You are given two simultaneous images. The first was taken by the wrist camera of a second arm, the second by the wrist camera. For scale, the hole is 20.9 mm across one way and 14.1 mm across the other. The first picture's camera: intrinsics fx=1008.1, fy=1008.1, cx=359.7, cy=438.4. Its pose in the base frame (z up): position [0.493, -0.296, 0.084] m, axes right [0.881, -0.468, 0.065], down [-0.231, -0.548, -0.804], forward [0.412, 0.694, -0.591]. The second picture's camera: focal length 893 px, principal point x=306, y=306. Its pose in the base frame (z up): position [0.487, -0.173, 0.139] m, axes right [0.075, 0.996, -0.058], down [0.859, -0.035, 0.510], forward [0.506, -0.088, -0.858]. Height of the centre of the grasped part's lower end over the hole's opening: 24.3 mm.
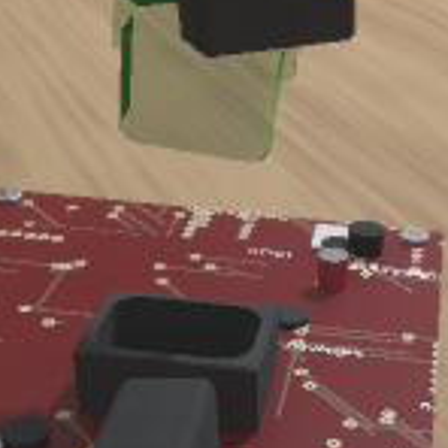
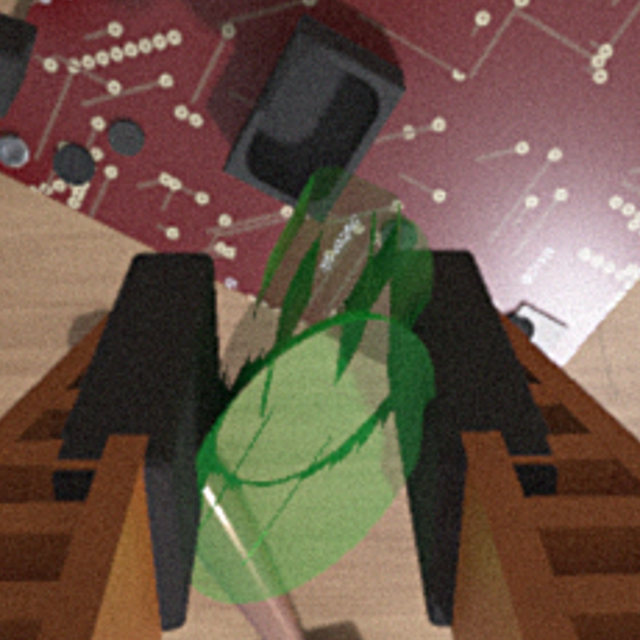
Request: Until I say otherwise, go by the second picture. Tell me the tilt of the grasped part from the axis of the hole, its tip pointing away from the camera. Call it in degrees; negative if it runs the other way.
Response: -6
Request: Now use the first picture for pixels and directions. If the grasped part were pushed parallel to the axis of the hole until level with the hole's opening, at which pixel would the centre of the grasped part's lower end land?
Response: x=203, y=308
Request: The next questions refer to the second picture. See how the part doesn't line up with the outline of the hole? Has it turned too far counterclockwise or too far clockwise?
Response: counterclockwise
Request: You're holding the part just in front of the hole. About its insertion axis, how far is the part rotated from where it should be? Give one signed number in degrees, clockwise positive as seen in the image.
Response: -4°
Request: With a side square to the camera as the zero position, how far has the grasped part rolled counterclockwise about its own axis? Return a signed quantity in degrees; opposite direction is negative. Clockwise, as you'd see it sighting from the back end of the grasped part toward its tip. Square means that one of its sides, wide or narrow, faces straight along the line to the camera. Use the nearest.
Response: -18
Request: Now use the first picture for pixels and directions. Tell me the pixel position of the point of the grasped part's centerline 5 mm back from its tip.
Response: x=201, y=96
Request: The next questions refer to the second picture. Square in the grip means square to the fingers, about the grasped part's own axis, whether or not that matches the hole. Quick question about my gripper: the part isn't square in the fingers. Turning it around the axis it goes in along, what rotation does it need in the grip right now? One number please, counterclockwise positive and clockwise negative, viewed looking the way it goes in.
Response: 25°
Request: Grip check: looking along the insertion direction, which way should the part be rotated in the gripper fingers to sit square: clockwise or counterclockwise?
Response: Counterclockwise
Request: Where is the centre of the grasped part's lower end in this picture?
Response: x=332, y=234
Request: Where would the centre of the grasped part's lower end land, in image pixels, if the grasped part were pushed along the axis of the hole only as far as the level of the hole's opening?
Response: x=337, y=161
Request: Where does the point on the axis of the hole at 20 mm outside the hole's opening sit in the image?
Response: x=302, y=187
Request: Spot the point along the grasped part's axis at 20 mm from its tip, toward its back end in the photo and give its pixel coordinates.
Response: x=316, y=333
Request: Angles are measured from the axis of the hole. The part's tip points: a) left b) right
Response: b
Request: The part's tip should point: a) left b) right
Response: a
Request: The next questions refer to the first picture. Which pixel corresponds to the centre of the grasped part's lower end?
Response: x=198, y=136
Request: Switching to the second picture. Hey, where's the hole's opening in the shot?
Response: x=311, y=132
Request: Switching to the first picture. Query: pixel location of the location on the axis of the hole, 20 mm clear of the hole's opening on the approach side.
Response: x=173, y=184
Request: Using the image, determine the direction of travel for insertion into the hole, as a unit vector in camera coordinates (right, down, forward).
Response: [-0.07, 0.80, 0.59]
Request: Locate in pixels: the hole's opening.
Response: x=180, y=326
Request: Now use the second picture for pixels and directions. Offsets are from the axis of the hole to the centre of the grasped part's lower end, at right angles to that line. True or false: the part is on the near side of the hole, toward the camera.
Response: False
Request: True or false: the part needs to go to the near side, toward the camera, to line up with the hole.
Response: True
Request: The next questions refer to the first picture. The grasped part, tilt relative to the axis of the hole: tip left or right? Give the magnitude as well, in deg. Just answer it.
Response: 6° left
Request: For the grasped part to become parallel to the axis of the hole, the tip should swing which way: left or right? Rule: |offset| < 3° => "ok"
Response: right
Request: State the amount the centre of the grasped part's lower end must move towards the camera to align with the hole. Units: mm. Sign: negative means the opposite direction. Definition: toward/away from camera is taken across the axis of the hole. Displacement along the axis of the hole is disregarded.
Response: 4.9
